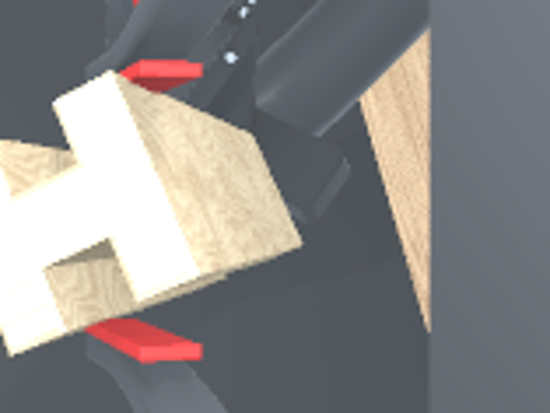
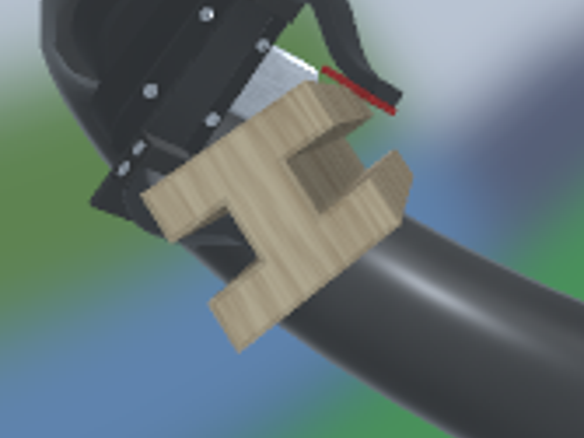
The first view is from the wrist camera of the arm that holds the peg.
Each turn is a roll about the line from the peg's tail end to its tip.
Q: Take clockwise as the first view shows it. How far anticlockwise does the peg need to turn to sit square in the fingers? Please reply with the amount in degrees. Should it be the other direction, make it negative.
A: -24
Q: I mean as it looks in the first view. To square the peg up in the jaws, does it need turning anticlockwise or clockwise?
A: clockwise
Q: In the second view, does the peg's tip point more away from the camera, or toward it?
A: toward
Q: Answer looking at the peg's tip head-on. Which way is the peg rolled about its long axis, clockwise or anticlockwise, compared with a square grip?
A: clockwise
